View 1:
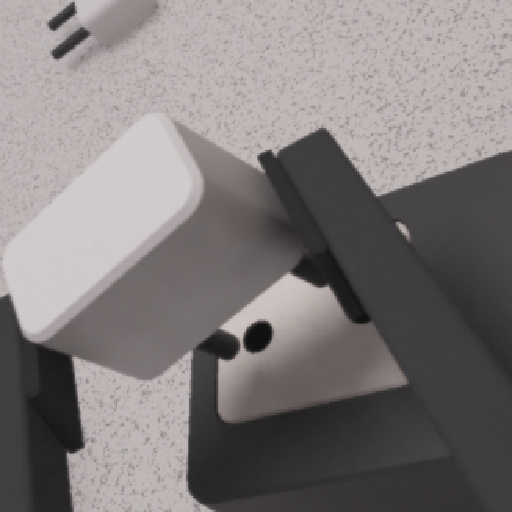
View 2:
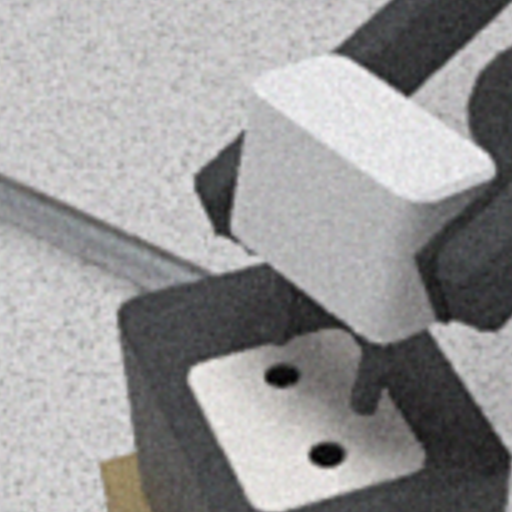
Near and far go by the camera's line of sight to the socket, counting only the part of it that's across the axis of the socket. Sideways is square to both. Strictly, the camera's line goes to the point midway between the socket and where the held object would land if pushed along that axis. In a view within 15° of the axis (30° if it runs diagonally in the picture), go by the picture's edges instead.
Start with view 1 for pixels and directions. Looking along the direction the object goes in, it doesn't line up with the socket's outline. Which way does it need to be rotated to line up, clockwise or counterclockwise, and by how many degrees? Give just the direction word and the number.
clockwise 22

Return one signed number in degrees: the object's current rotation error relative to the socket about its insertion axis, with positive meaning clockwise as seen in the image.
-22

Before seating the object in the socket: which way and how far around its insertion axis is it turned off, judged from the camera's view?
counterclockwise 22°

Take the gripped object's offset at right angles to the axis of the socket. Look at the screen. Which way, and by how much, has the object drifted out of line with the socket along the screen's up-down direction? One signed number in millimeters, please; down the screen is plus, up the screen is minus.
+2.0 mm

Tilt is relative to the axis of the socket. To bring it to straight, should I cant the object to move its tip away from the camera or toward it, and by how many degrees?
Tip toward the camera, 8°

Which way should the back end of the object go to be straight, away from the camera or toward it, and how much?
Away from the camera, 8 degrees.

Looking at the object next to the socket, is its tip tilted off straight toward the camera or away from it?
Its tip is tilted off away from the camera.

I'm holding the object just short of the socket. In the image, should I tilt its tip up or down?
Down

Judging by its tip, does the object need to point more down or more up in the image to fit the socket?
down

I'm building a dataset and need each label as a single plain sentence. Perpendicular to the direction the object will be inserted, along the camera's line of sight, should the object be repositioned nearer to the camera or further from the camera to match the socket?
It should be repositioned further from the camera.

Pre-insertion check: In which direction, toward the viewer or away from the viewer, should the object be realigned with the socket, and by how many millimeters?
Away from the viewer, 1.2 mm
